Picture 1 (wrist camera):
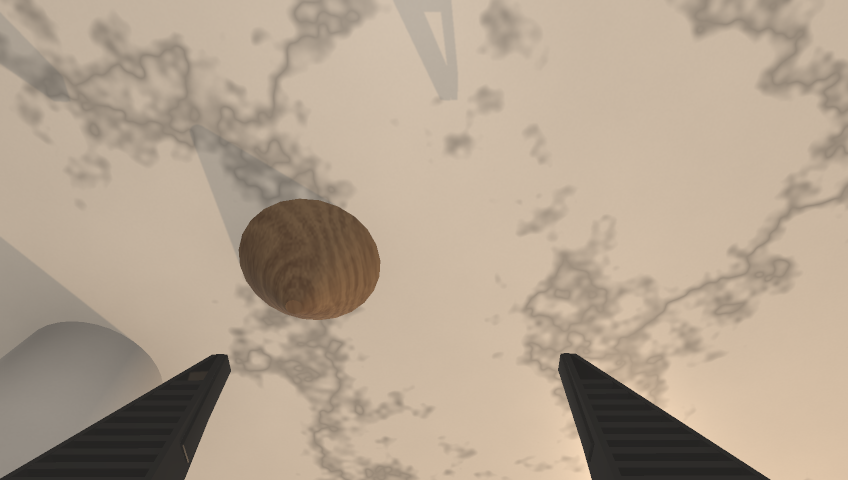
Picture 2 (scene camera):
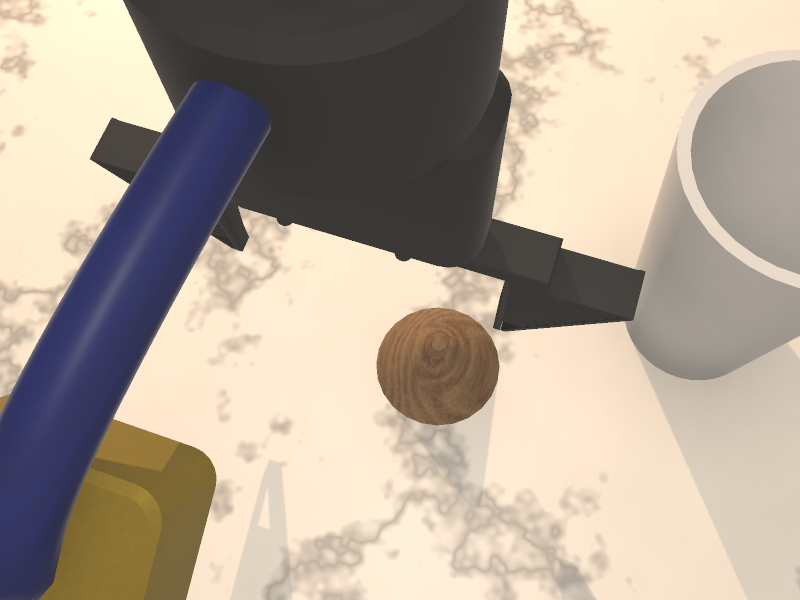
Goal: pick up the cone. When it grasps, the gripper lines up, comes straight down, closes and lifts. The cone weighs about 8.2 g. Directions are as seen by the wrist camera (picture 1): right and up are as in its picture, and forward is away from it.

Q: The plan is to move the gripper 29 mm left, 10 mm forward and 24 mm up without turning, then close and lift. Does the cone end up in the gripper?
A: No.
